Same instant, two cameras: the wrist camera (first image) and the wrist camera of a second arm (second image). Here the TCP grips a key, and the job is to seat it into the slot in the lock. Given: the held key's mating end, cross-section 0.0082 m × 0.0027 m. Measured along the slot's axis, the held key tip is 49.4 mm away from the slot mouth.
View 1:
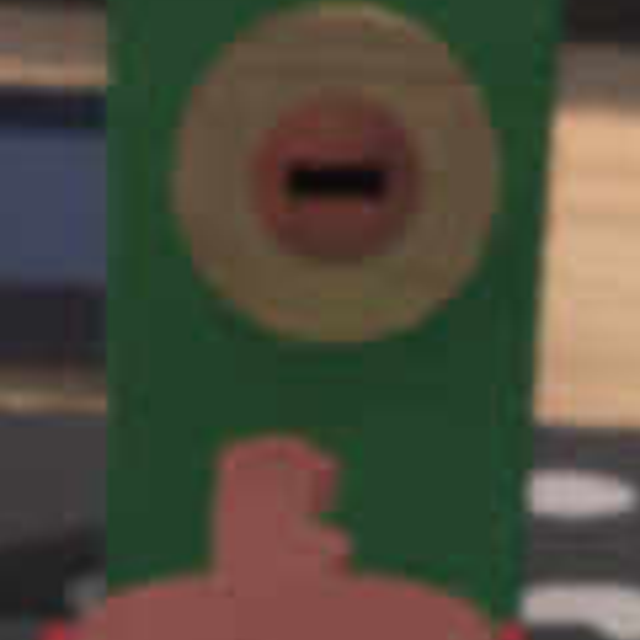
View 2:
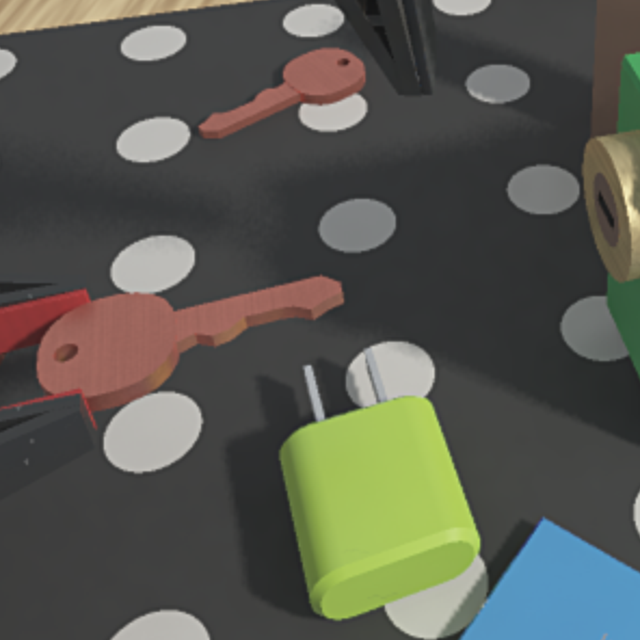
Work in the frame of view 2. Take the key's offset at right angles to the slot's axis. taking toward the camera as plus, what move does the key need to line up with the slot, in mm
+10 mm
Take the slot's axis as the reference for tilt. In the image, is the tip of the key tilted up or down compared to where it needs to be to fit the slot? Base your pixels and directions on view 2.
up
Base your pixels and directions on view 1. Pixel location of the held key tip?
(283, 456)
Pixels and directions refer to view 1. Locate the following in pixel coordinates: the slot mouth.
(336, 181)
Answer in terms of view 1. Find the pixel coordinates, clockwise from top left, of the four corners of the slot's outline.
(285, 160), (388, 164), (387, 201), (284, 198)
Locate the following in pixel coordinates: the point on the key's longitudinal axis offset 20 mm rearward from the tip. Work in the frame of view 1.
(283, 553)
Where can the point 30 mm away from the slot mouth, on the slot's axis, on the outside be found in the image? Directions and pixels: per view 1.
(340, 246)
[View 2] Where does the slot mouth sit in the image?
(606, 209)
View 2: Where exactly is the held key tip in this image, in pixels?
(342, 292)
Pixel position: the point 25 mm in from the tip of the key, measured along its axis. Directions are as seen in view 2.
(200, 327)
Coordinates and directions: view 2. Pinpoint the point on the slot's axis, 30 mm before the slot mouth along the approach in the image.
(448, 242)
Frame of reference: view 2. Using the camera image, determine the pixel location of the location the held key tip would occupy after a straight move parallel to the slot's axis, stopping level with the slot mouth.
(597, 237)
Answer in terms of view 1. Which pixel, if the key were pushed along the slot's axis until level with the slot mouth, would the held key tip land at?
(288, 307)
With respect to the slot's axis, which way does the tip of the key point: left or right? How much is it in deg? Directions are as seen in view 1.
0 degrees
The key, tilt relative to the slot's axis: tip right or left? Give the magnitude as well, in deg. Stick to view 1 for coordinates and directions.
0 degrees
